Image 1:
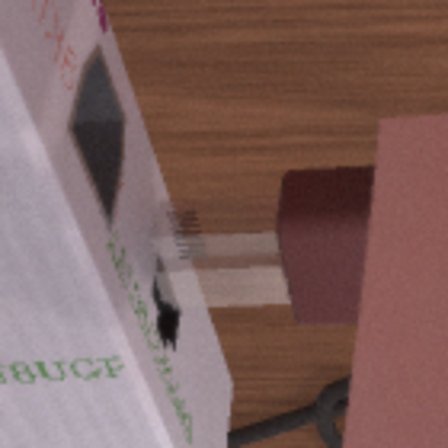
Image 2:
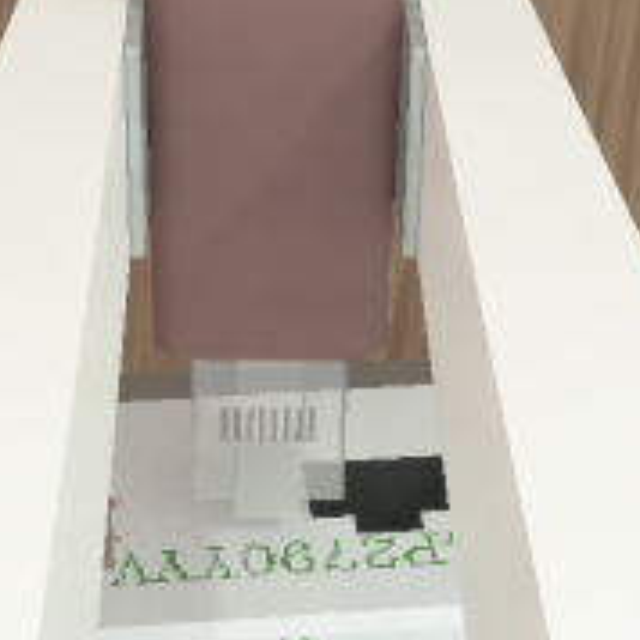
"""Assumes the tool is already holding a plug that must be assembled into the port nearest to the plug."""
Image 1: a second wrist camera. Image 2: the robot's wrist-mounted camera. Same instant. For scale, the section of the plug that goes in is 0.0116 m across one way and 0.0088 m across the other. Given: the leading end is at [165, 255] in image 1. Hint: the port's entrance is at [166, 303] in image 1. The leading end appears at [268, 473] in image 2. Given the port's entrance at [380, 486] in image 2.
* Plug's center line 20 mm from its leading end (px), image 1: [332, 247]
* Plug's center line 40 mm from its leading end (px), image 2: [273, 23]
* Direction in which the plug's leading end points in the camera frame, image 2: [0.00, 0.88, 0.47]
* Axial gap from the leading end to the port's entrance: 2.0 mm
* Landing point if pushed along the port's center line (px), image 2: [268, 493]
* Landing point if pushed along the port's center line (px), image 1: [148, 256]

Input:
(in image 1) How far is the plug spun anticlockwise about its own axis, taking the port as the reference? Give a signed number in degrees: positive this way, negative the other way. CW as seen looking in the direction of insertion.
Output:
-5

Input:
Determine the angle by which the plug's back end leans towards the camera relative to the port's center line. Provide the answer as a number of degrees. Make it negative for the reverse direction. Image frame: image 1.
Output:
1

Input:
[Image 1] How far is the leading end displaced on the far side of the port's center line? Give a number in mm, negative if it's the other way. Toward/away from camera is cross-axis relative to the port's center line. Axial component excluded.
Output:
-6.9

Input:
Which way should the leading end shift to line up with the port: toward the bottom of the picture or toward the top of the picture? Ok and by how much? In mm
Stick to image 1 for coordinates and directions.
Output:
Down, 5.8 mm

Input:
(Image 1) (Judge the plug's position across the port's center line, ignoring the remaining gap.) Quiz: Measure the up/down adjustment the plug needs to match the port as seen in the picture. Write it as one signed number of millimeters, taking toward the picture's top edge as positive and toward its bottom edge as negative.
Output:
-5.8 mm

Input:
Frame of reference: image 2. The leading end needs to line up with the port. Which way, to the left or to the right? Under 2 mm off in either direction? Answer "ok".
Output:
Right
